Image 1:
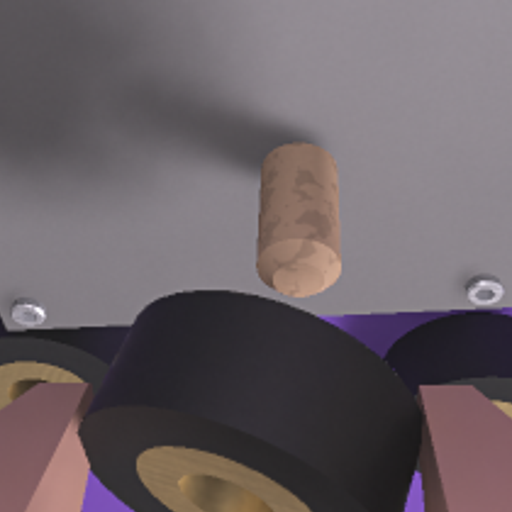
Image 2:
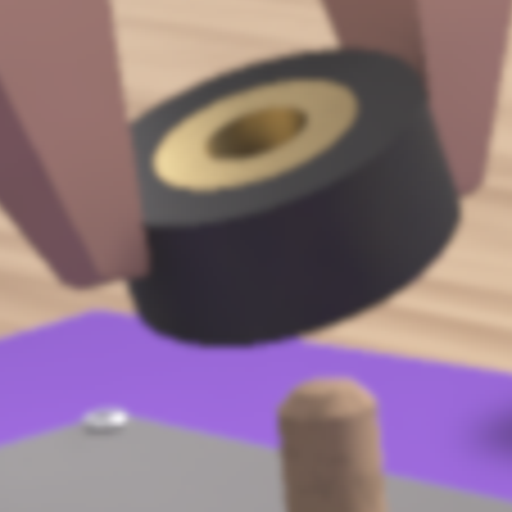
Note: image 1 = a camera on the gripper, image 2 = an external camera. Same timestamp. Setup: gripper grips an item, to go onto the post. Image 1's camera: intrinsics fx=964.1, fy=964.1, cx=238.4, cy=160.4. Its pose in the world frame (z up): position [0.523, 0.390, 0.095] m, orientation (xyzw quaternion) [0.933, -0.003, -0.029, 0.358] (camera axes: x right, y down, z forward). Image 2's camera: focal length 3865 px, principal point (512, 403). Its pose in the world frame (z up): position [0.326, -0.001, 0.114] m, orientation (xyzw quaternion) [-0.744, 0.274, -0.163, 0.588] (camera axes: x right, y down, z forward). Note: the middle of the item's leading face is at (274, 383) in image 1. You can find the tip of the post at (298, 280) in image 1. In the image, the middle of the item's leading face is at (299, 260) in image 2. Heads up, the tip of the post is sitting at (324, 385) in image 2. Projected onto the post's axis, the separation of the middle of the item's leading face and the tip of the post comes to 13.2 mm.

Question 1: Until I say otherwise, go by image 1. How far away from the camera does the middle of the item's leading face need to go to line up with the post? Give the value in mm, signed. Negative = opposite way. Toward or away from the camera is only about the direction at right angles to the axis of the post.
-2
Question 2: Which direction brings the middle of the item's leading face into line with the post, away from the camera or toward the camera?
Toward
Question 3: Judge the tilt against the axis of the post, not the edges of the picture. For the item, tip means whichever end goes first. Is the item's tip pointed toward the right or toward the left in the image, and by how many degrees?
Toward the right, 18°
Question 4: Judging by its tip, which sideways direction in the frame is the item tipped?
Right
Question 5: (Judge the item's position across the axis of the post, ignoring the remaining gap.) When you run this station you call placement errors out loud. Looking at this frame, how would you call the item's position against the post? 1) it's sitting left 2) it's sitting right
1
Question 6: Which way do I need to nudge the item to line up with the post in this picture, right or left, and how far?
Right, 2 mm
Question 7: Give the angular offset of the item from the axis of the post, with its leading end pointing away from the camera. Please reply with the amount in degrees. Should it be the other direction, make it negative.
-5
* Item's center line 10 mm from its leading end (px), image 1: (241, 466)
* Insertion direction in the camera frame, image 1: [0.05, -0.67, 0.74]
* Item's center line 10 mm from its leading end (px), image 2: (268, 170)
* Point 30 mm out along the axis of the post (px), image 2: (295, 81)
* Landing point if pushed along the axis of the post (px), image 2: (312, 393)
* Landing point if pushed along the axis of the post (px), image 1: (277, 288)
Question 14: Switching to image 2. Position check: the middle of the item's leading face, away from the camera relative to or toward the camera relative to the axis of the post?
Toward
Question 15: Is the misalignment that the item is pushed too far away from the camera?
No
